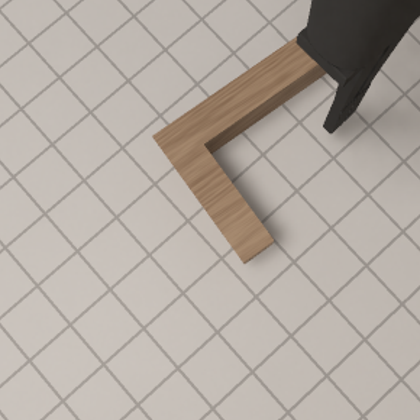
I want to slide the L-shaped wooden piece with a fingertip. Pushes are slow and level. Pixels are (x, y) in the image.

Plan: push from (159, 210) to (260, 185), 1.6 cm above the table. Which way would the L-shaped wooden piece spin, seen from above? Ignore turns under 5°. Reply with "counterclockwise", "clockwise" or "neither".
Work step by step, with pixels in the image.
In the image, it goes mostly right.
The center of mass is at (240, 137).
The push's line passes below the center of mass.
Pushing right, below the center of mass, turns it counterclockwise.
Answer: counterclockwise
